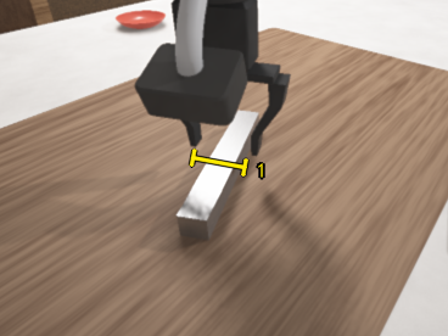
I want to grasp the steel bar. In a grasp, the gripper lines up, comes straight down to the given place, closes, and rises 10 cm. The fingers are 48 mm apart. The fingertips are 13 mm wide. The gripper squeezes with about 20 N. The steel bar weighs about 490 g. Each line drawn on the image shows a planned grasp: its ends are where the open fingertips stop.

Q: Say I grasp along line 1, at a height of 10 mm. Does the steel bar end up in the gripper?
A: Yes.
